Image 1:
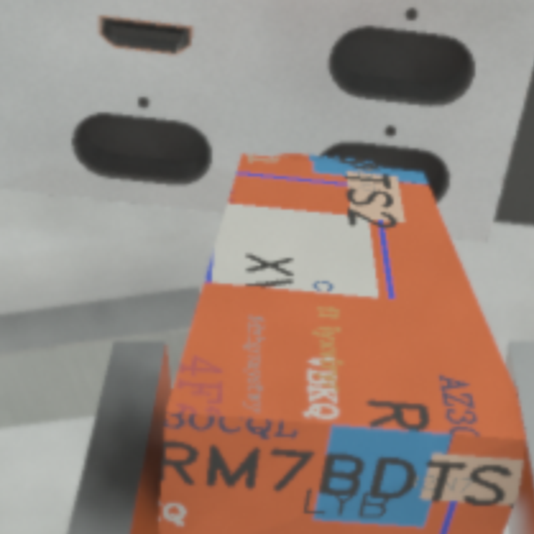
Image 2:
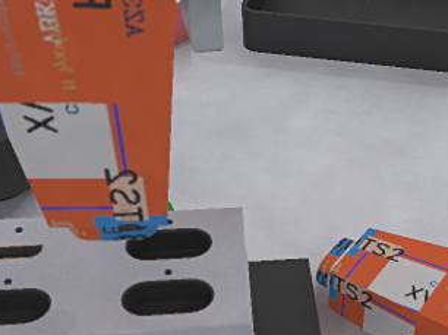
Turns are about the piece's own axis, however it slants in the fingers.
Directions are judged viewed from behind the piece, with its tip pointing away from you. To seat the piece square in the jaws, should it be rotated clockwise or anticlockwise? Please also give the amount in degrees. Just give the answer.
8.3° anticlockwise
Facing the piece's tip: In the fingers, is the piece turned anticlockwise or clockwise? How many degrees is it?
8.3° anticlockwise
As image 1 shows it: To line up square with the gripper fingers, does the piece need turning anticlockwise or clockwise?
Anticlockwise
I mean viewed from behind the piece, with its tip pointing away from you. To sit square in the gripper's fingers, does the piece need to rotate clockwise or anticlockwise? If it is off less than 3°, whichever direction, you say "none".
Anticlockwise
